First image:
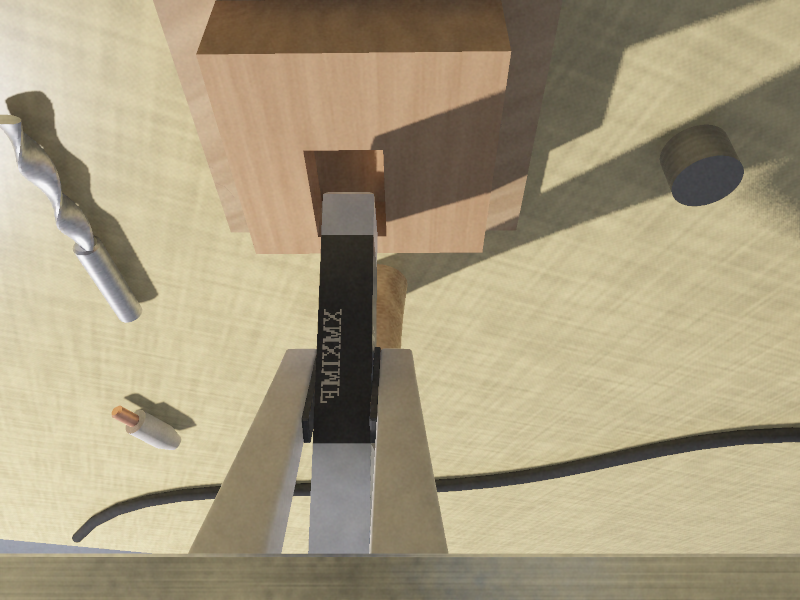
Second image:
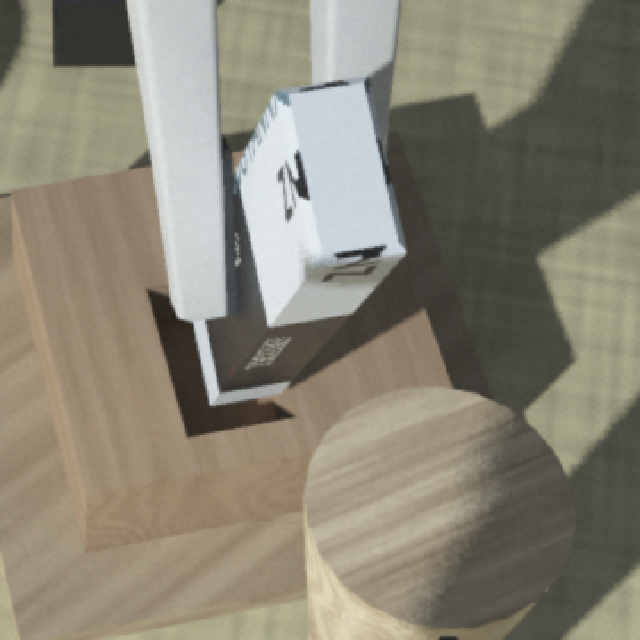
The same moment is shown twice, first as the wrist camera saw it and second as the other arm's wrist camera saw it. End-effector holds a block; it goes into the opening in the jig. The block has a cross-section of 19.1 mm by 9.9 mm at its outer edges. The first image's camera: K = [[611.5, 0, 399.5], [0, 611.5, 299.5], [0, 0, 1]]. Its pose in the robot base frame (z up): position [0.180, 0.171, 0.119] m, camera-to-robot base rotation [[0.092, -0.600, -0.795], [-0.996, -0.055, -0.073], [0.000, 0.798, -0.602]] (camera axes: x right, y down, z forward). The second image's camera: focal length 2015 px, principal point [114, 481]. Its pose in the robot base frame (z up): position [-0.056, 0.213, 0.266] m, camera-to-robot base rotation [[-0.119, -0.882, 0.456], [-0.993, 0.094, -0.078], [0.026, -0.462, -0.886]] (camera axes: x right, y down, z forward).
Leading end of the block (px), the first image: [352, 211]
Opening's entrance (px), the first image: [348, 196]
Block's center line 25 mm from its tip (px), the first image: [349, 326]
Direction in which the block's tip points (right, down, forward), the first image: [0.00, -0.95, 0.31]
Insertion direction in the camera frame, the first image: [0.00, -0.80, 0.60]
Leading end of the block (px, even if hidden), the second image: [230, 335]
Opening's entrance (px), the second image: [220, 351]
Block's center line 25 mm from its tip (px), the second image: [260, 290]
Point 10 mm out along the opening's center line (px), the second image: [225, 313]
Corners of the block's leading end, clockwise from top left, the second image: [190, 280], [246, 271], [270, 389], [214, 399]
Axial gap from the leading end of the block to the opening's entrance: 4.3 mm
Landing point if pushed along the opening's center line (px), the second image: [228, 351]
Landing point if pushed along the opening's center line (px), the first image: [353, 197]
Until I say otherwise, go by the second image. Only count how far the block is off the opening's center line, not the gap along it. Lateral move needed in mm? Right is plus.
-1.1 mm
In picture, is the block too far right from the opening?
Yes
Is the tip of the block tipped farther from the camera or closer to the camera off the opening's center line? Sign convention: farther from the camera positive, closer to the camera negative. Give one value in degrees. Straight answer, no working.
17.9
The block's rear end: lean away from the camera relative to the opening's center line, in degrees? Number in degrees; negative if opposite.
-17.9
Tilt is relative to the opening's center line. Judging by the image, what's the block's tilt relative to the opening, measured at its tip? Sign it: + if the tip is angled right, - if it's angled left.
-6.7°
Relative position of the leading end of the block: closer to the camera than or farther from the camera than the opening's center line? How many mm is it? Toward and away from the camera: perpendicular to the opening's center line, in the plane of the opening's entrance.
0.3 mm farther
